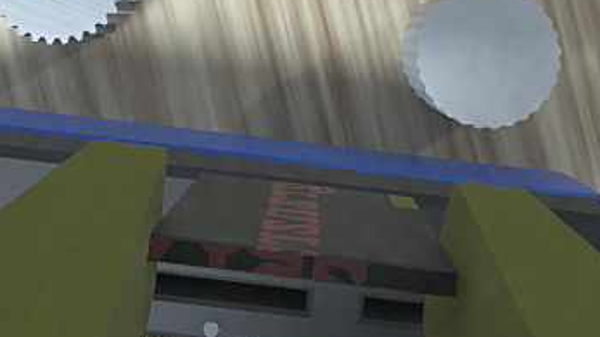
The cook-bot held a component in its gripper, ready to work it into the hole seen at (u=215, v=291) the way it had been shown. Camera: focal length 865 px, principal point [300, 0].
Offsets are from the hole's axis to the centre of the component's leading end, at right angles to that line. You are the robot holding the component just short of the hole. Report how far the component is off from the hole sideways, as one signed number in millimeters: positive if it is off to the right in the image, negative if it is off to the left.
+11.7 mm
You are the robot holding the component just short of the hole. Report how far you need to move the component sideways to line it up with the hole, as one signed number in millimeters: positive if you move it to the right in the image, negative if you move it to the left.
-11.7 mm
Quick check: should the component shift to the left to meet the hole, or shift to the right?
It should shift to the left.
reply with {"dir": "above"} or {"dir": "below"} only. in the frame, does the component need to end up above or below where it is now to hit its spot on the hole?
{"dir": "below"}
